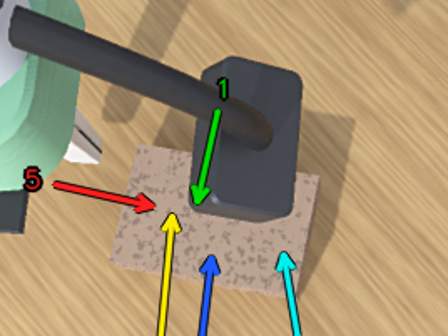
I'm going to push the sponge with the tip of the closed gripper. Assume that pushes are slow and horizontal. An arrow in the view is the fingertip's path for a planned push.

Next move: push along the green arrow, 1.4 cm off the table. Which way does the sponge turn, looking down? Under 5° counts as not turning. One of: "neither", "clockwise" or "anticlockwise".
anticlockwise
